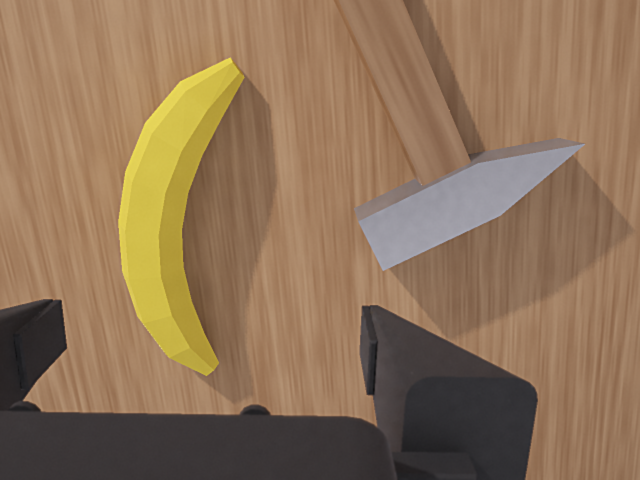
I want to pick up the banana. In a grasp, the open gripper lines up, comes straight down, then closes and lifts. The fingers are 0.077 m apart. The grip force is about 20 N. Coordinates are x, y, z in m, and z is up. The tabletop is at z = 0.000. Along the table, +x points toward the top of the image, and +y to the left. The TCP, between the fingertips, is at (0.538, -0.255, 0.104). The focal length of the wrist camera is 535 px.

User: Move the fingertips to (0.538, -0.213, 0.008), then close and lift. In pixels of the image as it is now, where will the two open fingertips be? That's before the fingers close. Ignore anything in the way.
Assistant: (66, 230) and (245, 234)

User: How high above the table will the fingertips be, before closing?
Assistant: 0.008 m

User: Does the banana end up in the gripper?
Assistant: Yes.

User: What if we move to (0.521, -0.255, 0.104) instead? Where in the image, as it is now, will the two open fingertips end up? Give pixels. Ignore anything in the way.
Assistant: (73, 381) and (359, 386)

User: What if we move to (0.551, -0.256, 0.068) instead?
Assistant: (115, 238) and (356, 243)

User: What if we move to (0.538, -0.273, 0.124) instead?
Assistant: (107, 362) and (448, 368)
